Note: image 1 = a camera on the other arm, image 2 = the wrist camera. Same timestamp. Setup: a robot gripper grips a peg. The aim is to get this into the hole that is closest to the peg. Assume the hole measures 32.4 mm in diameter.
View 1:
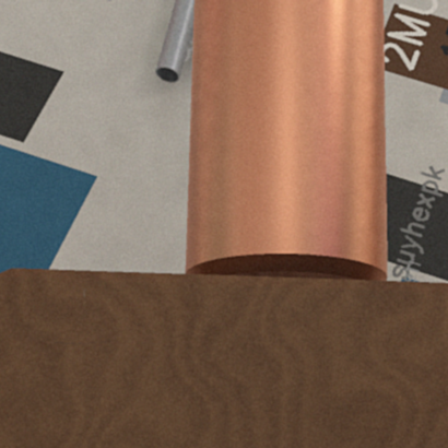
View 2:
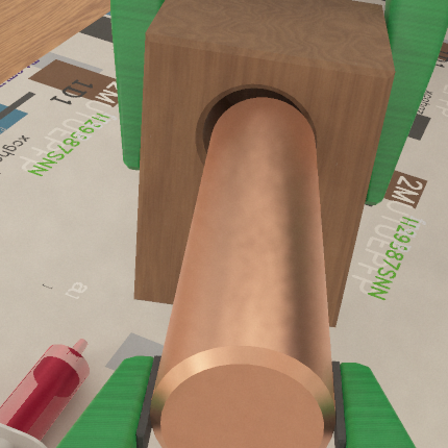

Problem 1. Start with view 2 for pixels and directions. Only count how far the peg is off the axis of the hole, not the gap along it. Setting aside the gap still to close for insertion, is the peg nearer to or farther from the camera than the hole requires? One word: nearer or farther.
nearer
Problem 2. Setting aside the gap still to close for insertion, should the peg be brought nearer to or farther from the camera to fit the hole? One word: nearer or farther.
farther
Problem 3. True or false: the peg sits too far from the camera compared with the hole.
False
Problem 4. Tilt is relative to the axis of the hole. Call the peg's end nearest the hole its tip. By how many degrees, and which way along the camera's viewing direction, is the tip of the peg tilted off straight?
3.5° away from the camera
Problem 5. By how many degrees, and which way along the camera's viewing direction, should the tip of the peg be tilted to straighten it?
3.5° toward the camera
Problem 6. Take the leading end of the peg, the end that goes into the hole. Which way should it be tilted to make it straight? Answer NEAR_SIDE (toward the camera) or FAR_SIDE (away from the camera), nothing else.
NEAR_SIDE
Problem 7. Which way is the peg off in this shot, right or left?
It's off to the right.
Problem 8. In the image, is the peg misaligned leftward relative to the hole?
No
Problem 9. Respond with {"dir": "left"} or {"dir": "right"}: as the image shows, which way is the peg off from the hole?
{"dir": "right"}
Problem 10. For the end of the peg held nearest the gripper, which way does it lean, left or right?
right
